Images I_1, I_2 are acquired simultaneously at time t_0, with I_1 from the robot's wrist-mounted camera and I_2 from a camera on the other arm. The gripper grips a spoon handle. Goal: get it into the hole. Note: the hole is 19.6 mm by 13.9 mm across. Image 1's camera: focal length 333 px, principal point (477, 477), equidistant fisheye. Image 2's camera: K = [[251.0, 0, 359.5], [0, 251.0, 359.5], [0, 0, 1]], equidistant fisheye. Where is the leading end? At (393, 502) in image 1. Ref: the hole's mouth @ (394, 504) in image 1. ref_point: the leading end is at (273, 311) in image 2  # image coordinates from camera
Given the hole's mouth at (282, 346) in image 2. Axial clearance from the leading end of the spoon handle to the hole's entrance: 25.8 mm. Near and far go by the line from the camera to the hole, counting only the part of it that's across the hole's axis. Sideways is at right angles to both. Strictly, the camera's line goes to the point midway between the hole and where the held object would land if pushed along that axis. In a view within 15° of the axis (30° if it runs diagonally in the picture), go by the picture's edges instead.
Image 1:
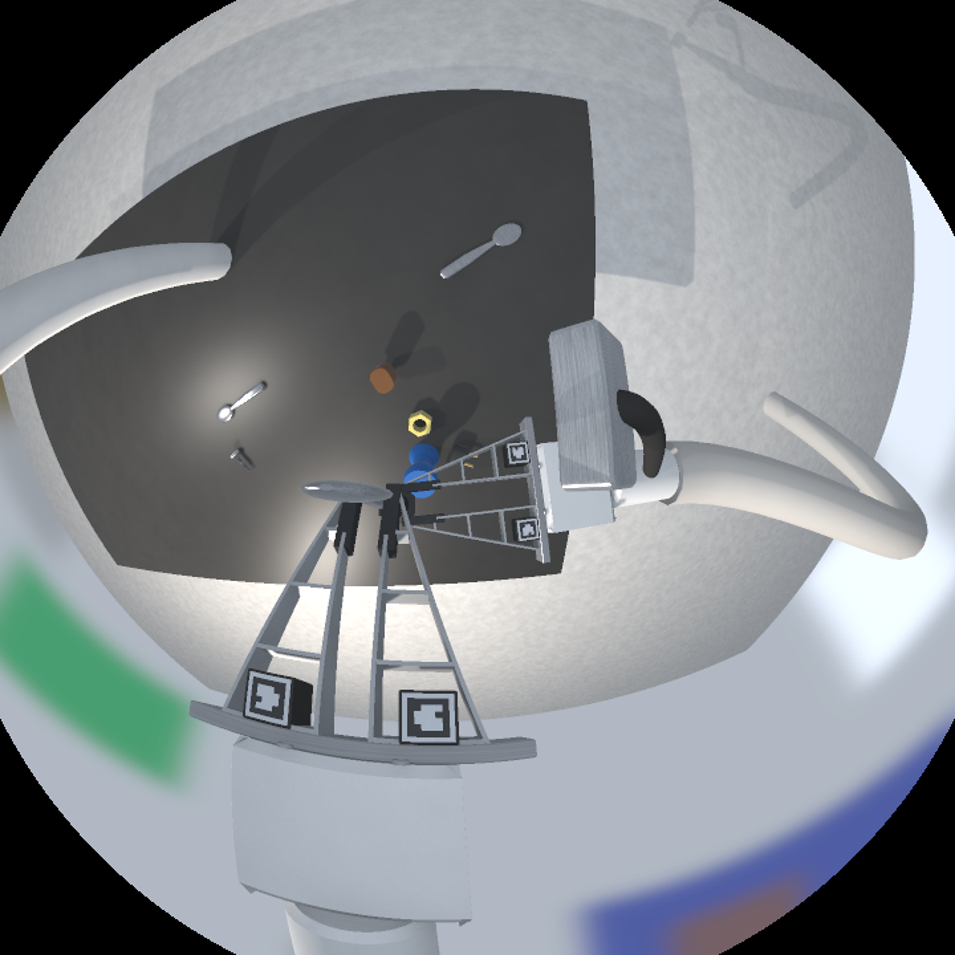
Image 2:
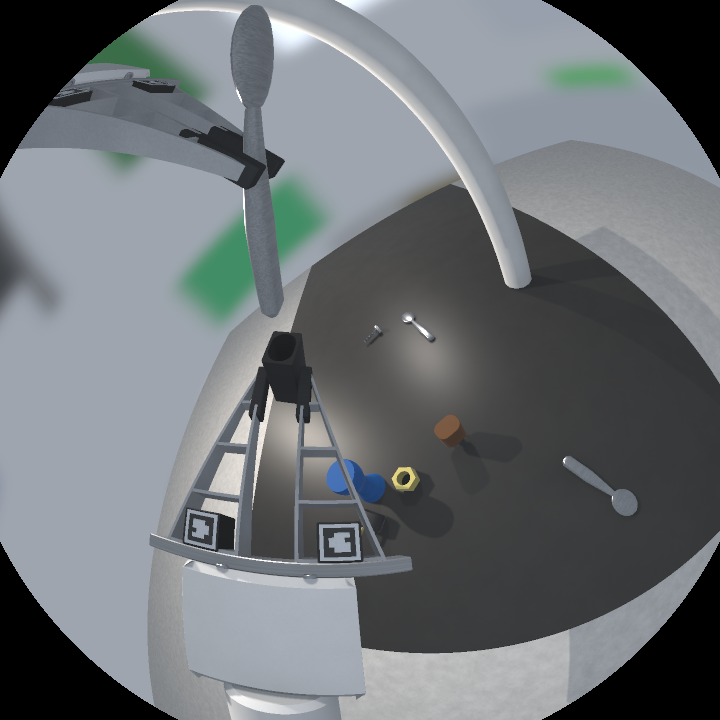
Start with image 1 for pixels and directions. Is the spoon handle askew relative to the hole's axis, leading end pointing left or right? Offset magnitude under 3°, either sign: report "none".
none
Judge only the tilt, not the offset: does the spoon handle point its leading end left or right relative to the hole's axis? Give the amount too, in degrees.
0°
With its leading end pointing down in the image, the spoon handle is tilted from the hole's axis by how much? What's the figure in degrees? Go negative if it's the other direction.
0
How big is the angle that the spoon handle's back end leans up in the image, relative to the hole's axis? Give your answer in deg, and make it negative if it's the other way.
0
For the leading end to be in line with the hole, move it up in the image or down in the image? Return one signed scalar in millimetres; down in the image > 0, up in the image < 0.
0.6
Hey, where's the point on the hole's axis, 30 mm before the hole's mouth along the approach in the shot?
(388, 503)
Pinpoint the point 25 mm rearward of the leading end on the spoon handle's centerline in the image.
(386, 501)
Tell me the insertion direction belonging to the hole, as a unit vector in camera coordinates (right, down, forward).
[-0.12, 0.10, 0.99]
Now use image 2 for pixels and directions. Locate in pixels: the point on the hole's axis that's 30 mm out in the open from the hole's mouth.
(272, 300)
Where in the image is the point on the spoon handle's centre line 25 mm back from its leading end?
(265, 262)
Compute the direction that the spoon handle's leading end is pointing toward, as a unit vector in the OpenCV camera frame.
[-0.08, 0.64, 0.76]
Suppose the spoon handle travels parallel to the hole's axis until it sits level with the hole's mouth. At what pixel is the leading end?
(282, 350)
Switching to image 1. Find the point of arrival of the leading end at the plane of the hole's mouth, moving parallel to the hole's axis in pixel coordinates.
(398, 503)
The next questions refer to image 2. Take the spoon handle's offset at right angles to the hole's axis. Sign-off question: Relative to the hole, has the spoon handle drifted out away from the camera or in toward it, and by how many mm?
In toward the camera, 2.5 mm
